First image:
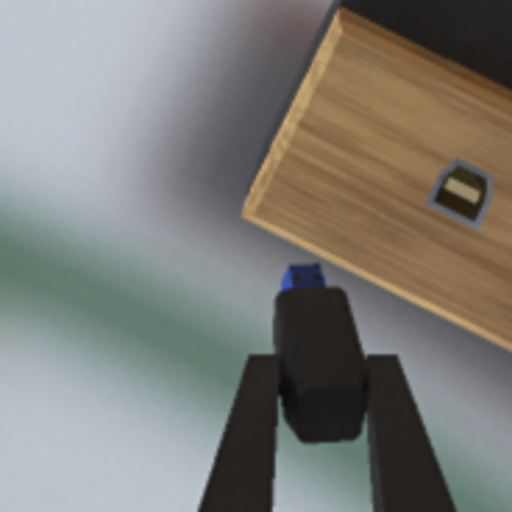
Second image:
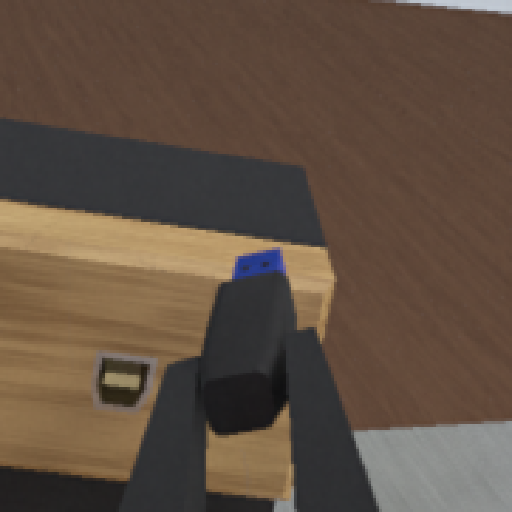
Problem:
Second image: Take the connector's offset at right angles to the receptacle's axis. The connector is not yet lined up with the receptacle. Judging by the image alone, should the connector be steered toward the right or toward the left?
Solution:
Toward the left
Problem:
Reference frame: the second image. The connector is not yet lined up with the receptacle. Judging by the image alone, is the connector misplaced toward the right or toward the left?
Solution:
Toward the right
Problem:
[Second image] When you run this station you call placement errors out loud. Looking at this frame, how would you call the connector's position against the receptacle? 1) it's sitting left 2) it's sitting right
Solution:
2
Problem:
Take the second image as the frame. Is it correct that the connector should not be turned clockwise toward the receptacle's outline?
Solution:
No
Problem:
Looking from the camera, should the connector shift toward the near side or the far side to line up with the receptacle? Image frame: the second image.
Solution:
Far side
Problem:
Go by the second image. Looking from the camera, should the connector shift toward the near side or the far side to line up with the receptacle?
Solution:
Far side
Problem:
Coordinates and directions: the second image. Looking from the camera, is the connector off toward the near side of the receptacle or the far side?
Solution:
Near side
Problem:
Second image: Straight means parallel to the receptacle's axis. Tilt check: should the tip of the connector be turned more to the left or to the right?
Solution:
left
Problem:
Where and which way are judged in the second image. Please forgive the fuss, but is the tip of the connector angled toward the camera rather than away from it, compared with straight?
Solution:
No
